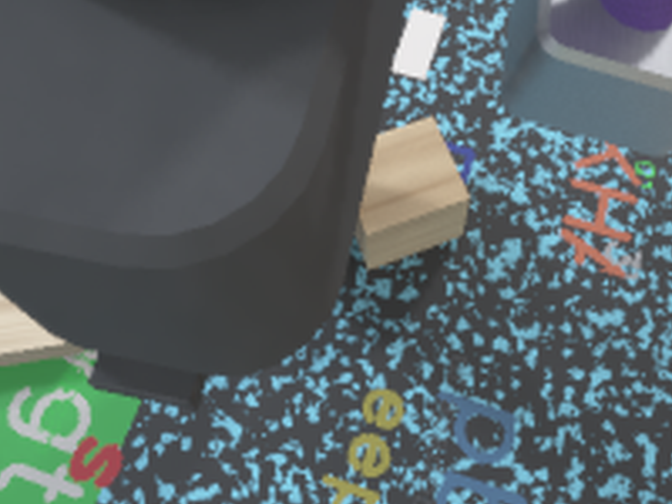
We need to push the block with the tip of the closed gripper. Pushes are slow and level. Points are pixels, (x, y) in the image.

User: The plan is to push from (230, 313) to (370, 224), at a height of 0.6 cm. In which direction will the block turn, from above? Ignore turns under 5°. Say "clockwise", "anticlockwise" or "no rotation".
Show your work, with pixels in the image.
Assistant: In the image, it goes mostly right.
The center of mass is at (400, 193). Projected to the push's height, it's at (400, 205).
The push's line passes through the center of mass.
Pushing right, through the center of mass, slides it with almost no turn.
Answer: no rotation
